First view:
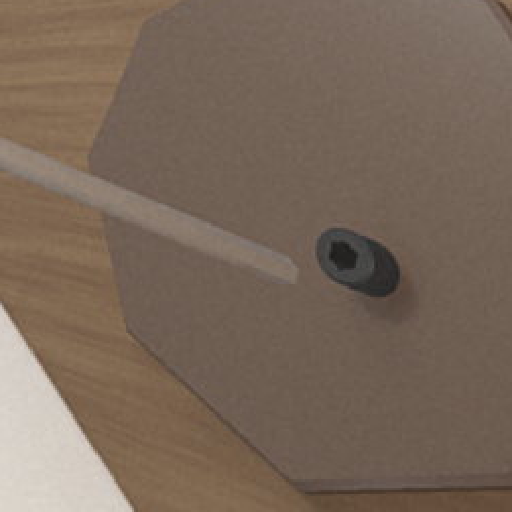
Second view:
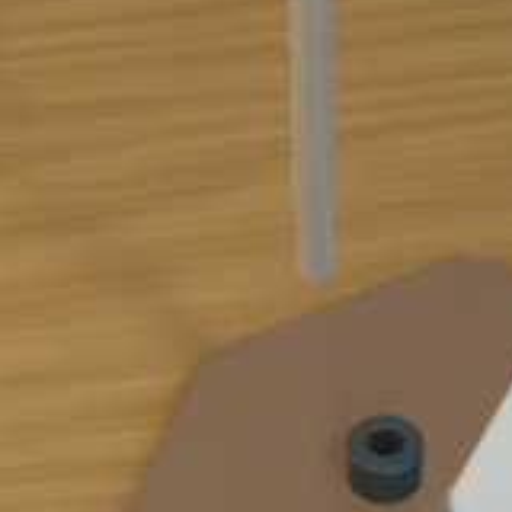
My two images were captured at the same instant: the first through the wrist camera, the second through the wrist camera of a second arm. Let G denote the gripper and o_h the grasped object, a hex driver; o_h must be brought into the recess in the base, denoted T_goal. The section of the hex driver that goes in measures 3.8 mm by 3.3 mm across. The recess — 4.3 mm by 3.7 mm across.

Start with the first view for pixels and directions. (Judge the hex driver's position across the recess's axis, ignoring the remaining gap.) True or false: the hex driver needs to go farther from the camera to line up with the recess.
True
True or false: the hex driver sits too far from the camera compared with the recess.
False
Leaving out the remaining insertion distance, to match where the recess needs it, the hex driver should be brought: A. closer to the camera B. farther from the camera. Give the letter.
B
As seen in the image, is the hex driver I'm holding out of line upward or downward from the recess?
downward
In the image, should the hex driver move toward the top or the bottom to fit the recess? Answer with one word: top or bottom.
top
